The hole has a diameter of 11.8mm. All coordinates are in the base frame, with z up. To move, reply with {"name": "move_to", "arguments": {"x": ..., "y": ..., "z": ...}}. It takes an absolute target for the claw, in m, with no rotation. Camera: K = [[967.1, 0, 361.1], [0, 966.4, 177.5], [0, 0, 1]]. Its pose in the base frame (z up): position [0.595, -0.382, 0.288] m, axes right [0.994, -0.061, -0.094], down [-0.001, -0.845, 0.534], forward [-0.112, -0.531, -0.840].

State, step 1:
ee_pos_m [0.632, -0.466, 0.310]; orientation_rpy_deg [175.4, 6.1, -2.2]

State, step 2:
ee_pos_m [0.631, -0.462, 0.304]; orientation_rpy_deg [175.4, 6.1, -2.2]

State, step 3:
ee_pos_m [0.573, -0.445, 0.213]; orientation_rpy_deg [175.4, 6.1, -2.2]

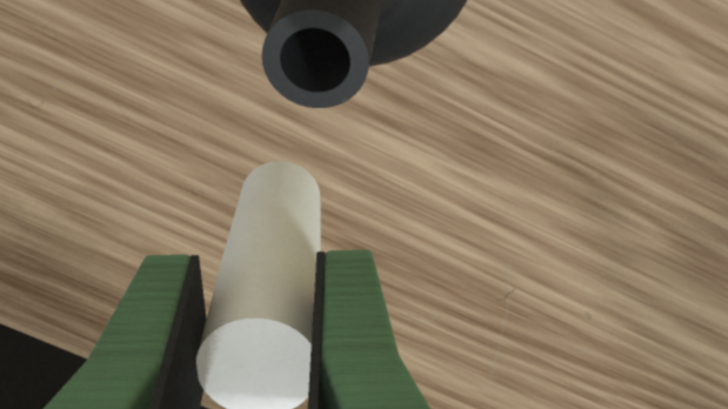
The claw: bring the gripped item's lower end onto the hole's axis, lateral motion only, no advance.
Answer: {"name": "move_to", "arguments": {"x": 0.572, "y": -0.446, "z": 0.213}}
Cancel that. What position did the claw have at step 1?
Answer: [0.632, -0.466, 0.310]
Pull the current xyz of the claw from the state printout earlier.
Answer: [0.573, -0.445, 0.213]
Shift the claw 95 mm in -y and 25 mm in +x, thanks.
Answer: {"name": "move_to", "arguments": {"x": 0.598, "y": -0.540, "z": 0.213}}
